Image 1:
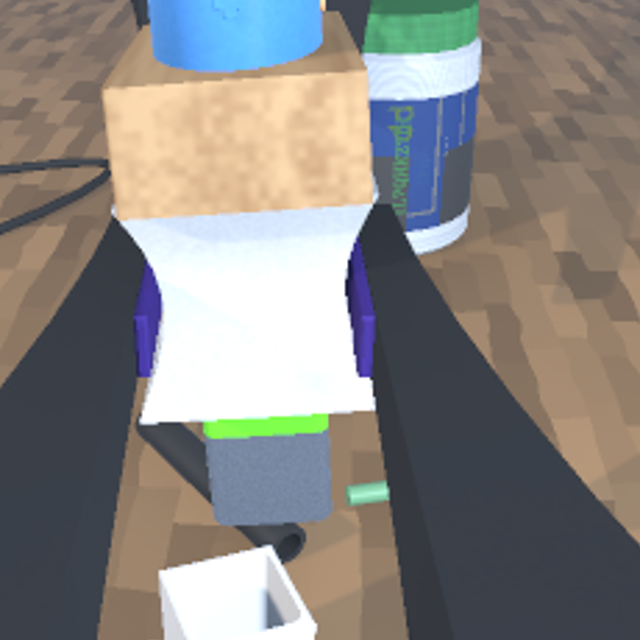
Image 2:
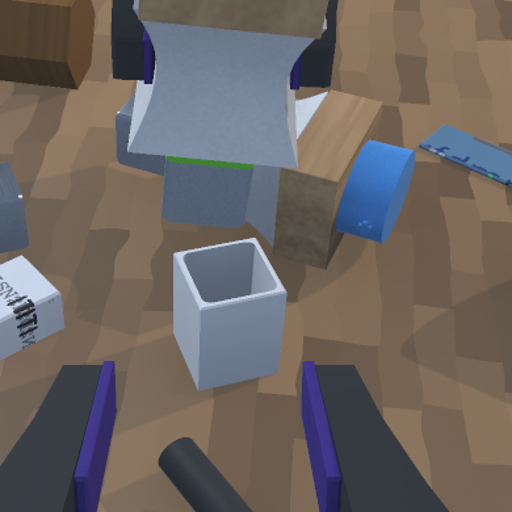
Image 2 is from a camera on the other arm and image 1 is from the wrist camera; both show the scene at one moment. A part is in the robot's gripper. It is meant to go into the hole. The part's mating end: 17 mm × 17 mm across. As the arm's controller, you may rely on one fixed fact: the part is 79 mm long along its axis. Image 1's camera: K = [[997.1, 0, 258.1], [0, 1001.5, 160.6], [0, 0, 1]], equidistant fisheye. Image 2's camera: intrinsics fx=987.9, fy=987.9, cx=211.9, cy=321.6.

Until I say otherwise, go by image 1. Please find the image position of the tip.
[272, 490]

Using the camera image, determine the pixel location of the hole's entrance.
[234, 596]

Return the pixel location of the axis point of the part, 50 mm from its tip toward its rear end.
[247, 171]

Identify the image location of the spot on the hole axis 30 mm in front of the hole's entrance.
[231, 451]

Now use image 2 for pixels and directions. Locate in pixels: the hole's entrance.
[229, 271]

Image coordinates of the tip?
[204, 198]

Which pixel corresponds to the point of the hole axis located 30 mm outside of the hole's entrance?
[235, 158]

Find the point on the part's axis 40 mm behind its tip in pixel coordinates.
[224, 26]

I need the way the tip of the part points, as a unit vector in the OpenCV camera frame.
[-0.10, 0.66, 0.74]

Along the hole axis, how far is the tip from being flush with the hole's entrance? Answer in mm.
21.1 mm

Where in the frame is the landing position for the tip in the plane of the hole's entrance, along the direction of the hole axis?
[202, 275]

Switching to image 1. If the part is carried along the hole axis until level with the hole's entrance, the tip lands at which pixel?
[271, 588]

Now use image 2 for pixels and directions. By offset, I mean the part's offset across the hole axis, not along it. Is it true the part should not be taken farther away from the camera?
No

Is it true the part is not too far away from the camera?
Yes

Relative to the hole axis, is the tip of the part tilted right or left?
left

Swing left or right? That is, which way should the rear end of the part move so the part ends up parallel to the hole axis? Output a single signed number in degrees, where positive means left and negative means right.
4.0

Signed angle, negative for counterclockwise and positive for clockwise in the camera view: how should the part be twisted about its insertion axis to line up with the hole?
-20.0°

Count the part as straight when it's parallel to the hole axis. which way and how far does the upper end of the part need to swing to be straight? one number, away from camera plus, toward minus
+4.0°
